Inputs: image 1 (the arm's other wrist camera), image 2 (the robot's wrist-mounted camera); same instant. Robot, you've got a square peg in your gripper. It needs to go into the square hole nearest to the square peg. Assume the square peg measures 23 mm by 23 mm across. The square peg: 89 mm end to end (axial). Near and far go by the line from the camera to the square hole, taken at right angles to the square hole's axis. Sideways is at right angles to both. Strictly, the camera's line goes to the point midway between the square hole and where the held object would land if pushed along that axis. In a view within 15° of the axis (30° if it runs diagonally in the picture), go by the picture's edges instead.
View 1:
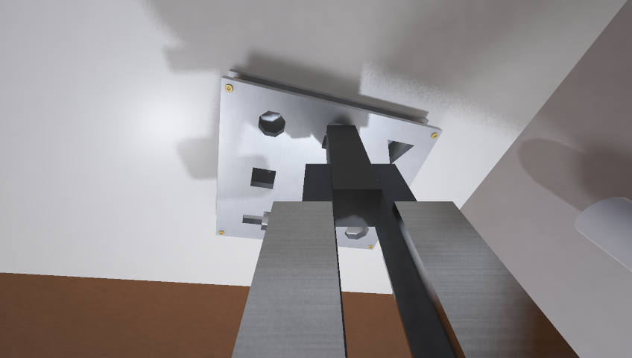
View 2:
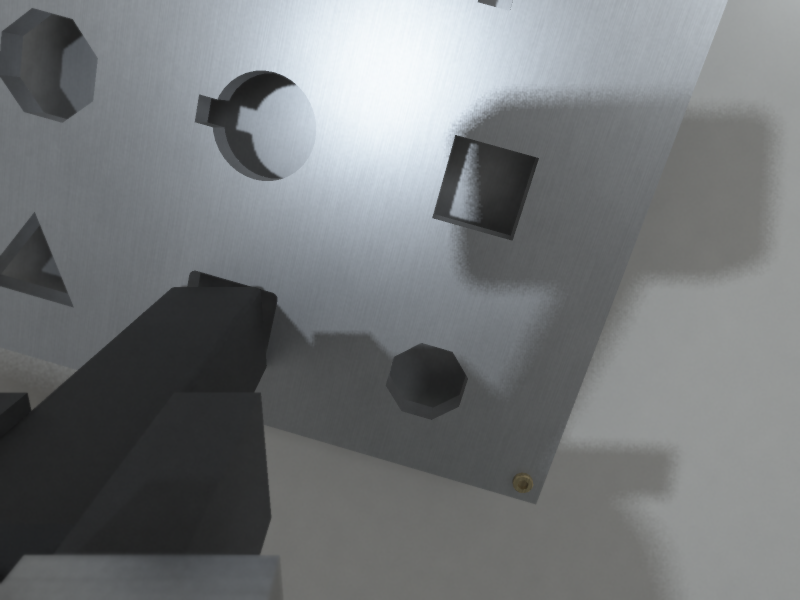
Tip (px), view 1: [340, 139]
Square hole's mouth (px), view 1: [338, 138]
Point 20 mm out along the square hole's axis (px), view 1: [343, 149]
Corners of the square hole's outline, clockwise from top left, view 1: [329, 121], [357, 127], [347, 153], [320, 148]
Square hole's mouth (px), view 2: [226, 324]
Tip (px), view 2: [219, 329]
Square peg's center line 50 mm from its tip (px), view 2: [142, 431]
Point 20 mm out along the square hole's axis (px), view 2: [193, 350]
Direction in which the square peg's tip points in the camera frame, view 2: [0.00, -0.33, 0.94]
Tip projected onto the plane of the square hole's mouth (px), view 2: [223, 326]
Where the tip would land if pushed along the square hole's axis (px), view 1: [339, 137]
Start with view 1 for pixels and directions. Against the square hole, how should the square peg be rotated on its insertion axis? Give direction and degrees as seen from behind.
Clockwise 15°
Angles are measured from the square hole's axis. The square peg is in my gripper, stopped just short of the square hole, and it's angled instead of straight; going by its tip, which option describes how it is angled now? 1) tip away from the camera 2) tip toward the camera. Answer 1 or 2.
1
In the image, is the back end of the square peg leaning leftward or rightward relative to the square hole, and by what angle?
Leftward, 4°
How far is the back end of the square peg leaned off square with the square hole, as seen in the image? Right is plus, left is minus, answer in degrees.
-4°
